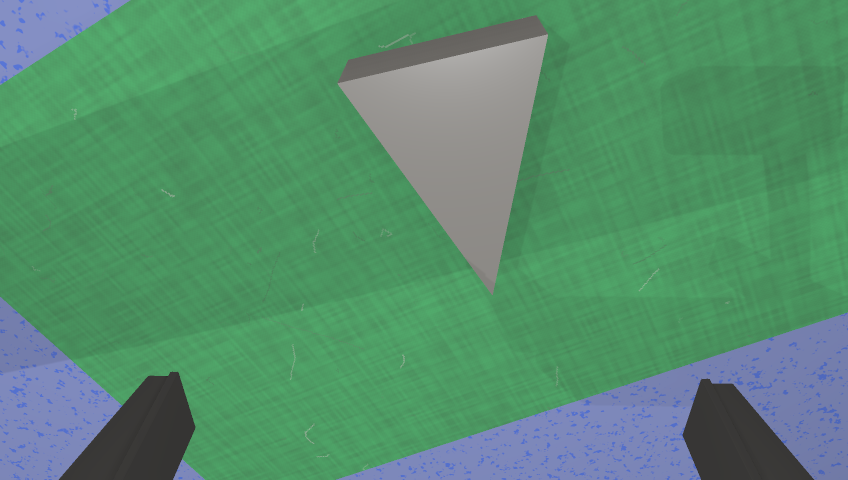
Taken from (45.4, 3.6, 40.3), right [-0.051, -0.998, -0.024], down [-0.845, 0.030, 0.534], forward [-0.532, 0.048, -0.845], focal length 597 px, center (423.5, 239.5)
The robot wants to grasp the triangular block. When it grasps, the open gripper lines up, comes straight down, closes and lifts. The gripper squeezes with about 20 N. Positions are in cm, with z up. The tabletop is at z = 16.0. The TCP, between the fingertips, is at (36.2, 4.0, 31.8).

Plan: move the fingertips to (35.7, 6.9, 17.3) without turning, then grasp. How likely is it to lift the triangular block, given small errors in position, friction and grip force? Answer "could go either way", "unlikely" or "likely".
unlikely

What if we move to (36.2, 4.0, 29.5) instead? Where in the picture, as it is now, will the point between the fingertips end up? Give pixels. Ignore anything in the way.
(437, 329)

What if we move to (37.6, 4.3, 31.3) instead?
(422, 333)
